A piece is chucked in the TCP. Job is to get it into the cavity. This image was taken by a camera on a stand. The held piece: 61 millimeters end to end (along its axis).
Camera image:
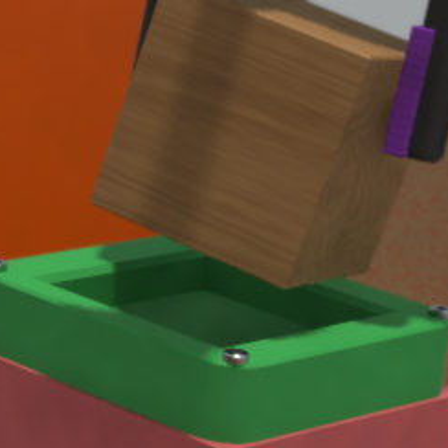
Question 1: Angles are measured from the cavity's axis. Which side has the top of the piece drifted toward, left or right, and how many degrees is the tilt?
Right, 13°
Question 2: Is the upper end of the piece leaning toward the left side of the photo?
No
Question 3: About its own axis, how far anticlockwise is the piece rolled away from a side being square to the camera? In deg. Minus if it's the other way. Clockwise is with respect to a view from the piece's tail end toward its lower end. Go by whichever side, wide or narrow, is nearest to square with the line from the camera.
-21
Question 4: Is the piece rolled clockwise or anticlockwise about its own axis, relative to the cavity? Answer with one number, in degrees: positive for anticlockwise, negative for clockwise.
17
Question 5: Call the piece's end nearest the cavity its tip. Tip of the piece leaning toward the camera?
Yes
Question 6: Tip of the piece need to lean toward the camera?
No
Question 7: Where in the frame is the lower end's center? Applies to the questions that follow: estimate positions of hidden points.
[230, 239]
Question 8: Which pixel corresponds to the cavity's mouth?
[214, 294]
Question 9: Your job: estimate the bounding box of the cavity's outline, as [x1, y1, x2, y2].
[41, 249, 388, 345]
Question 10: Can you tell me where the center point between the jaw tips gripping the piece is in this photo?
[281, 125]
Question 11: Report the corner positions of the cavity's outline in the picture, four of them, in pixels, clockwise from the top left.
[41, 278], [208, 249], [388, 310], [221, 345]
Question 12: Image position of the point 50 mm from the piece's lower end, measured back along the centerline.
[296, 59]
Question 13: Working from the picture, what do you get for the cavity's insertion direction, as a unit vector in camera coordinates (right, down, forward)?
[-0.08, 0.92, 0.37]
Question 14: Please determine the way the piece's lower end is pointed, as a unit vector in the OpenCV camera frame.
[-0.30, 0.89, 0.34]
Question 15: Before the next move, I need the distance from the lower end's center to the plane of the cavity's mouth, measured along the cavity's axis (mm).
15.5 mm
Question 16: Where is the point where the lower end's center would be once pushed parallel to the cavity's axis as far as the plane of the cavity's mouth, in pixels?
[223, 295]
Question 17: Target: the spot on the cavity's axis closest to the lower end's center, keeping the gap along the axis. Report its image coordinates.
[221, 237]
